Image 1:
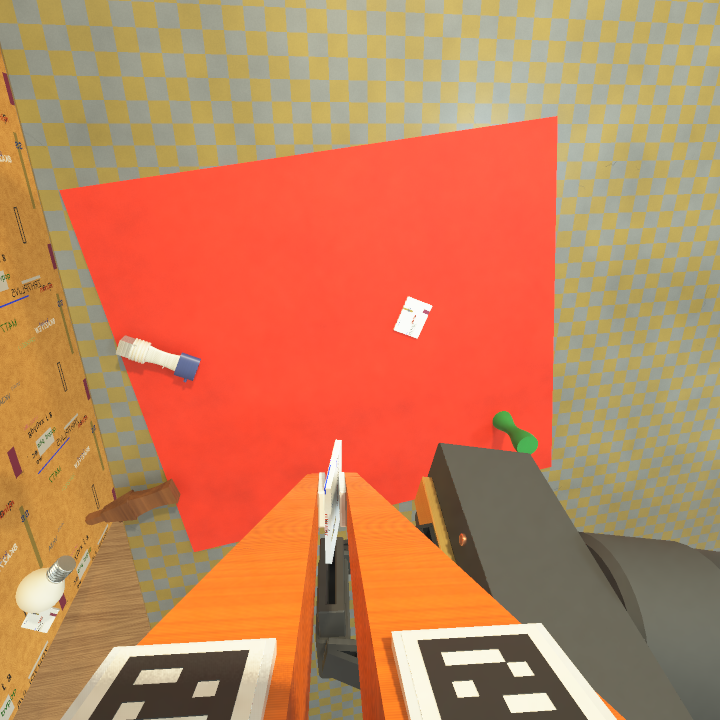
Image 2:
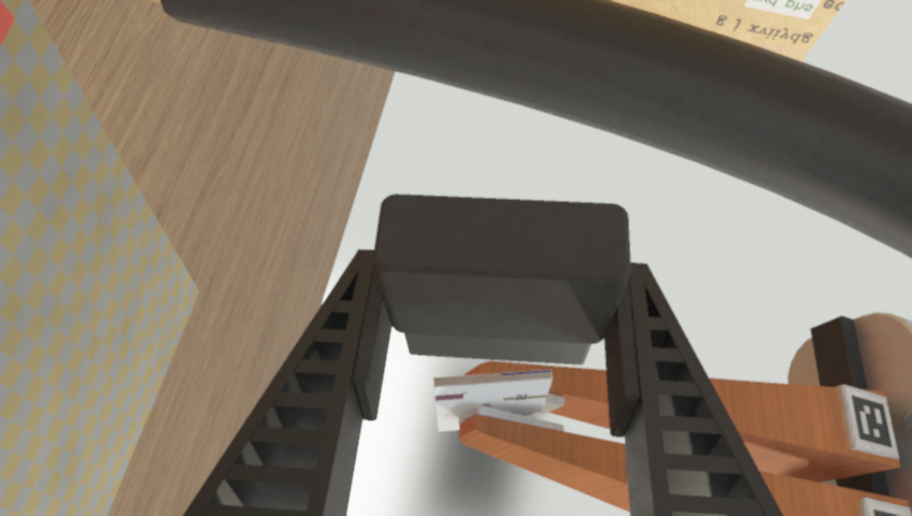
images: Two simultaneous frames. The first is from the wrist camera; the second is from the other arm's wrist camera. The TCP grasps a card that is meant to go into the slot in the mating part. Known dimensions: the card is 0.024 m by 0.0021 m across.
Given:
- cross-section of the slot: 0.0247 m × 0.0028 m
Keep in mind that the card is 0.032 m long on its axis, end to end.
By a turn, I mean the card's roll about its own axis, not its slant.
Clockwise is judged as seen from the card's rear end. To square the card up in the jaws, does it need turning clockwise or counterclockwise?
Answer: counterclockwise
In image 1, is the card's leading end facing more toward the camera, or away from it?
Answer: away
